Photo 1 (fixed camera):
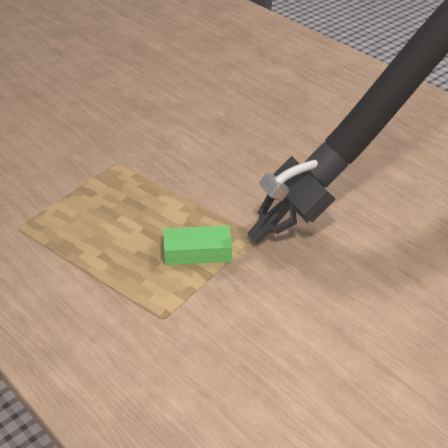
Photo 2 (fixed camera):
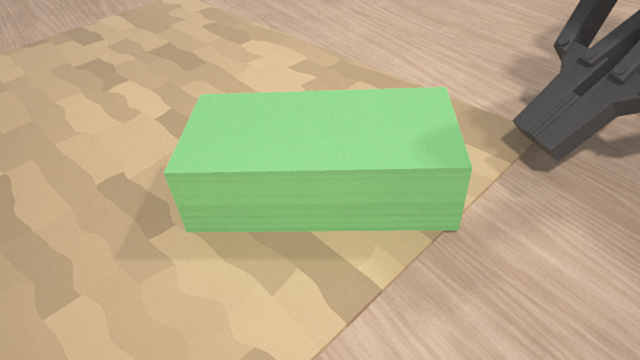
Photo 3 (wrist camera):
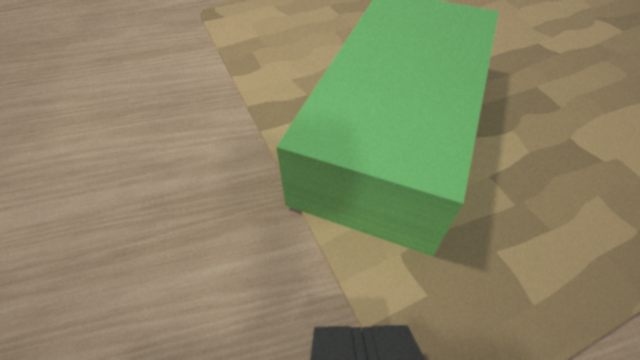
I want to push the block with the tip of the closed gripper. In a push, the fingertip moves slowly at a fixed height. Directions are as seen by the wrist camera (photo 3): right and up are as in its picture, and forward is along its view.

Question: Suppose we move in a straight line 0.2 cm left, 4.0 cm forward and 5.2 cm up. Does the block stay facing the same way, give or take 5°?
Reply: No
